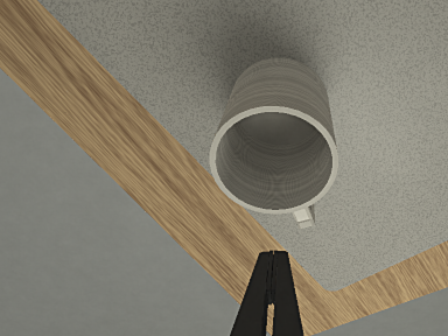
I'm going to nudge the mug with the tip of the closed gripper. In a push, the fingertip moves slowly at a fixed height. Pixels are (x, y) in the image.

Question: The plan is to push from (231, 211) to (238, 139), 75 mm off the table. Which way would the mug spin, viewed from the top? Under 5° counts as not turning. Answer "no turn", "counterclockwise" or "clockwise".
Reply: clockwise
